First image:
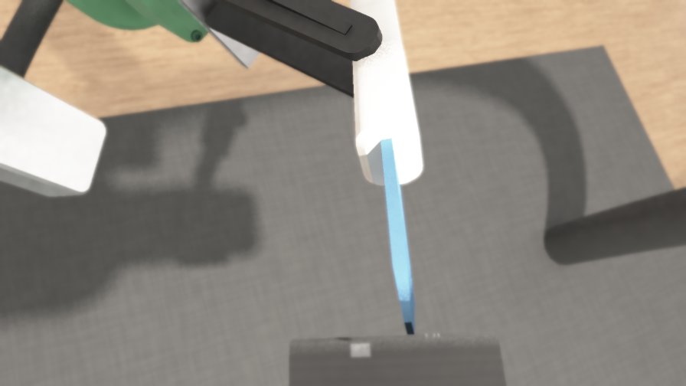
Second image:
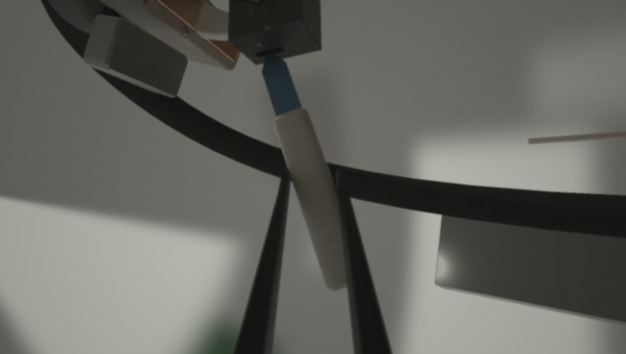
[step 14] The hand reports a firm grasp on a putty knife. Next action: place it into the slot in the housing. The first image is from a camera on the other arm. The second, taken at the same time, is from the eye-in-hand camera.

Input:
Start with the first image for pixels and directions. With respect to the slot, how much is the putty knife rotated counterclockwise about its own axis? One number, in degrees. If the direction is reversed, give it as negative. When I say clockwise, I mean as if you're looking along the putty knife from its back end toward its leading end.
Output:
-10.7
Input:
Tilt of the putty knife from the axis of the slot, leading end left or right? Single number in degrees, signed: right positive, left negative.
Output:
1.2
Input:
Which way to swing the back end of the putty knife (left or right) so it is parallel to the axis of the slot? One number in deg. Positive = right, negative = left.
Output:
1.2
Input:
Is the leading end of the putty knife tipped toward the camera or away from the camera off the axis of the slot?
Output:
toward
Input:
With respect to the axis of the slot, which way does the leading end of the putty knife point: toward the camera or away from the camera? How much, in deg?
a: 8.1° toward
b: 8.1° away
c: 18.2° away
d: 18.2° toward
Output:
d
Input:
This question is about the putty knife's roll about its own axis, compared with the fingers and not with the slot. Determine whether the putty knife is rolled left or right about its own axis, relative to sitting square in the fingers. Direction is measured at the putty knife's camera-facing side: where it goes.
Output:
right
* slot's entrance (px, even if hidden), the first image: (409, 341)
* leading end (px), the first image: (409, 329)
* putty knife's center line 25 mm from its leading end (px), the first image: (395, 208)
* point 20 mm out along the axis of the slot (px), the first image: (398, 223)
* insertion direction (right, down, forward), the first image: [0.04, 0.92, -0.38]
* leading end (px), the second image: (270, 55)
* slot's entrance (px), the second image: (269, 52)
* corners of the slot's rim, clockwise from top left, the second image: (254, 53), (281, 46), (285, 51), (258, 57)
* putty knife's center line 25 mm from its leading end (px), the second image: (283, 94)
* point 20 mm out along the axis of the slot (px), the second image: (269, 86)
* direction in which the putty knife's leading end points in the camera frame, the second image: [-0.31, -0.92, 0.23]
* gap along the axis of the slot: 1.9 mm
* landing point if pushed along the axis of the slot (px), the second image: (270, 52)
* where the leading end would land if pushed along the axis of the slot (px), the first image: (410, 341)
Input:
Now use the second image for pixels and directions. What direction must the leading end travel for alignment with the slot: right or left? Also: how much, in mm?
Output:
0.1 mm left
